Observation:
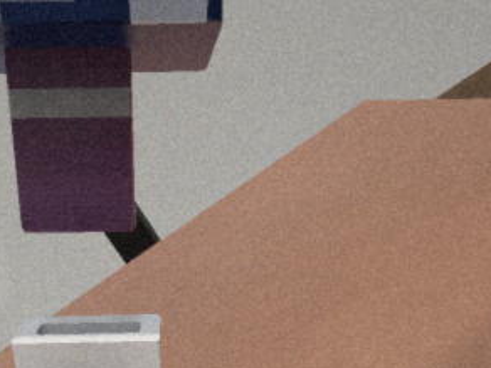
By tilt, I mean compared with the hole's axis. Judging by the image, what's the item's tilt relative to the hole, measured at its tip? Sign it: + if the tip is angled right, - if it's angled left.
-2°
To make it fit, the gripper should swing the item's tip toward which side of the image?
Right
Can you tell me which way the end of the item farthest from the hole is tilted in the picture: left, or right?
Right
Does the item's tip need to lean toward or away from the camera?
It needs to lean away from the camera.
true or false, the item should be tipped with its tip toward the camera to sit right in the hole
false
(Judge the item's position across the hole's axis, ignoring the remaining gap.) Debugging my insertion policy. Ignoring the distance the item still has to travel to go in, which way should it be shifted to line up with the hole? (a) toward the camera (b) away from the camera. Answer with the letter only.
b
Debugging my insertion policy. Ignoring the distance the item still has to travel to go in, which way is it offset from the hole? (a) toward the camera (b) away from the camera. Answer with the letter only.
a
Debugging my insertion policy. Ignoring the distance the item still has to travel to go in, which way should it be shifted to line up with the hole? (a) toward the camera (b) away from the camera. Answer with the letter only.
b
